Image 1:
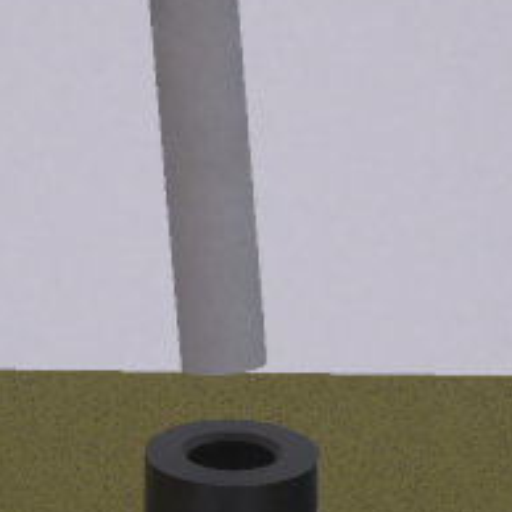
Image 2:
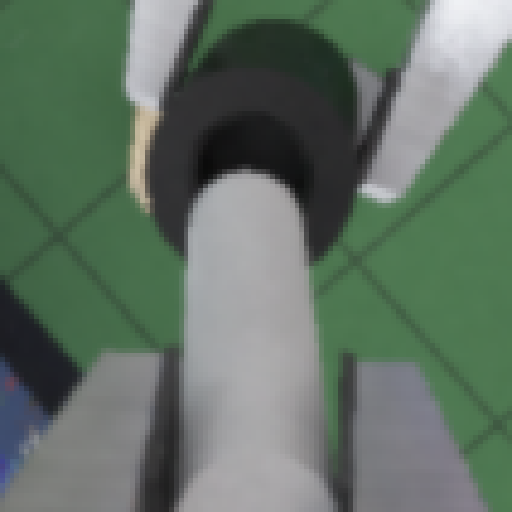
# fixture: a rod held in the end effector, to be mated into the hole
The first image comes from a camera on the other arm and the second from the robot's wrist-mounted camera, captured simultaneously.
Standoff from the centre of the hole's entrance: 10.1 mm
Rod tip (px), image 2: (245,228)
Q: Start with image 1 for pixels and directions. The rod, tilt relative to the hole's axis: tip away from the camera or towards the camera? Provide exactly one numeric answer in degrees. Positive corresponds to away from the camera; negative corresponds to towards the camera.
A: -4.5
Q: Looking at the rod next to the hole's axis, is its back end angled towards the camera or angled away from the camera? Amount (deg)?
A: Away, 4.5°
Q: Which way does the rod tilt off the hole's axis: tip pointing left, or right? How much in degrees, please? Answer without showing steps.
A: Right, 5.8°
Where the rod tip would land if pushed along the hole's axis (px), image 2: (252,208)
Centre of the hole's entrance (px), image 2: (249,175)
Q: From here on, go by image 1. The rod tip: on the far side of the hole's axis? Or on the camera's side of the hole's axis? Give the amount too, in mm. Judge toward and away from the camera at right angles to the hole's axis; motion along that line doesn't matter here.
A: Far side, 3.0 mm
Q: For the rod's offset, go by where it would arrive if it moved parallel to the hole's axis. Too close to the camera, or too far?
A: Too far.
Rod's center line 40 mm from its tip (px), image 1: (197,46)
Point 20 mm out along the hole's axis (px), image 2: (236,213)
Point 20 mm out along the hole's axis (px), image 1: (235,295)
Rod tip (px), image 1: (224,364)
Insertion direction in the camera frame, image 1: [-0.02, 0.98, 0.18]
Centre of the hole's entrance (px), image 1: (231,450)
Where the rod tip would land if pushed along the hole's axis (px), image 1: (222,440)
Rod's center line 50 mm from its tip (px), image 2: (253,440)
